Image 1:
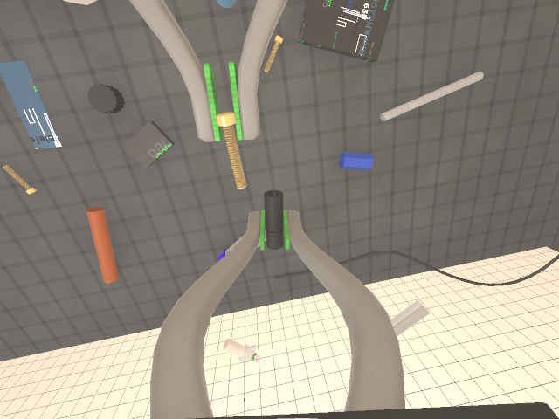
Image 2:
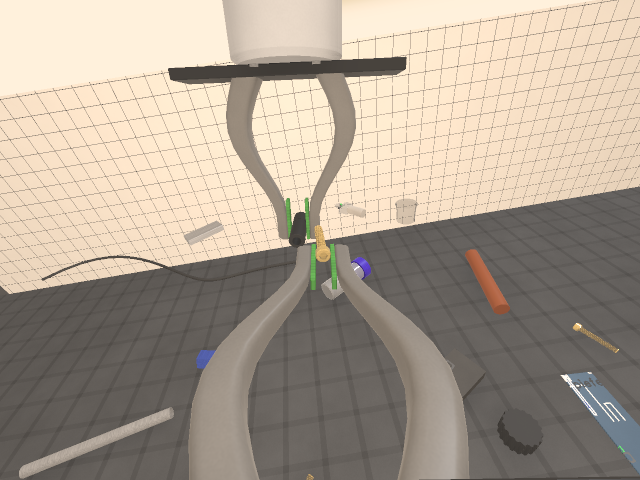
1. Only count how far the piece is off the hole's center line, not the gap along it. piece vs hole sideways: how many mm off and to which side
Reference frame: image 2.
12.5 mm, right
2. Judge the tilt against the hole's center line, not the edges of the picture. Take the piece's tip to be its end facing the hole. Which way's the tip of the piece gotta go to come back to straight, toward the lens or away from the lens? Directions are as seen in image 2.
Toward
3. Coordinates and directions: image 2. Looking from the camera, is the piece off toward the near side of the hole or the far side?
Near side
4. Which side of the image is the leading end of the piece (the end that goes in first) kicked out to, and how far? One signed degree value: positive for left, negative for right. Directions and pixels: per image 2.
6°
